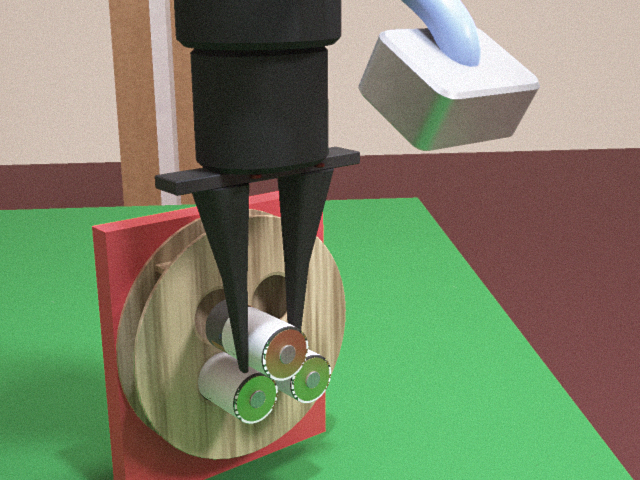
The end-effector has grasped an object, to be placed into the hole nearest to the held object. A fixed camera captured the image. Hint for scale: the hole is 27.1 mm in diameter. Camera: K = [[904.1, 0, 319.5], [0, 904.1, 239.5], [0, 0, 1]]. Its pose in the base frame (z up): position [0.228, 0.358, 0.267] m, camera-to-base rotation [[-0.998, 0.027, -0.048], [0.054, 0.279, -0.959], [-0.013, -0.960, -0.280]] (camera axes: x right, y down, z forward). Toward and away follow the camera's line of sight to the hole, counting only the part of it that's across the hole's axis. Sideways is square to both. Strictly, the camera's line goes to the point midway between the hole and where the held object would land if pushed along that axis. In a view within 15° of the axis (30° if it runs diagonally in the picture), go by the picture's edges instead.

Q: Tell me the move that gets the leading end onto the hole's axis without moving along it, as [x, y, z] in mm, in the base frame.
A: [-0.3, -0.2, 1.9]
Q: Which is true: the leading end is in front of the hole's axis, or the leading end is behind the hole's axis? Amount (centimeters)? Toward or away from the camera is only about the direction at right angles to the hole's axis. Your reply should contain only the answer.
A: 0.09 cm behind
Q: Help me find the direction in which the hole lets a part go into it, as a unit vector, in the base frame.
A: [0.58, -0.81, 0.00]
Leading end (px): (227, 323)
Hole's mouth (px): (218, 315)
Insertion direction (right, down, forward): [-0.62, -0.21, 0.75]
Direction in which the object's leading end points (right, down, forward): [-0.62, -0.21, 0.75]
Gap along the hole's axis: 0.81 cm
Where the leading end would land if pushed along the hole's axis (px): (218, 319)
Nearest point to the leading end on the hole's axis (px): (227, 319)
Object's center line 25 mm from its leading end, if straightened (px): (255, 338)
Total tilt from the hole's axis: 0°
